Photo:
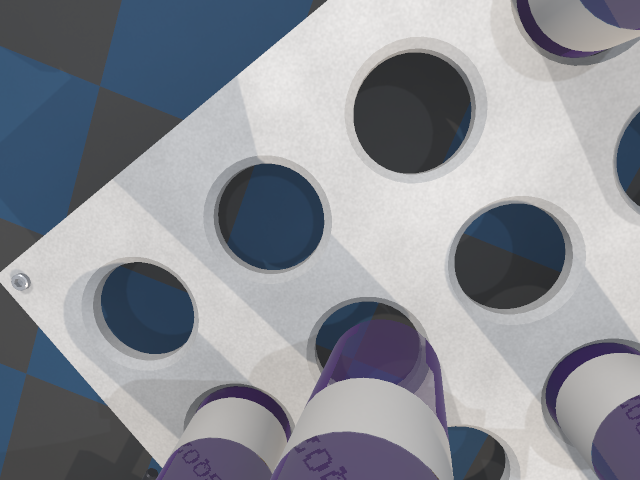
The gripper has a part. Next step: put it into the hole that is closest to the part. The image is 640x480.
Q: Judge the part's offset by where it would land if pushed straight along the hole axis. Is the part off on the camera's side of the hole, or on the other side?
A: the other side

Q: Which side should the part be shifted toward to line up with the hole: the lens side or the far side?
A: the lens side

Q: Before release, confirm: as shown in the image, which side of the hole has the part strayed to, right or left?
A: Right

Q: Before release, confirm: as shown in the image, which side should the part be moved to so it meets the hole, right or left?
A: Left

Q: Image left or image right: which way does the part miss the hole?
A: Image right

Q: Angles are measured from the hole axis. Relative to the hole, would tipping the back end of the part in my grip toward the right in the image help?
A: Yes

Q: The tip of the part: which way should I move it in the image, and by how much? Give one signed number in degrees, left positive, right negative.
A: 8°

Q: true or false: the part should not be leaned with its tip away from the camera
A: true

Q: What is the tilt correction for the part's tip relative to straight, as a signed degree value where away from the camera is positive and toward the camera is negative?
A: -4°
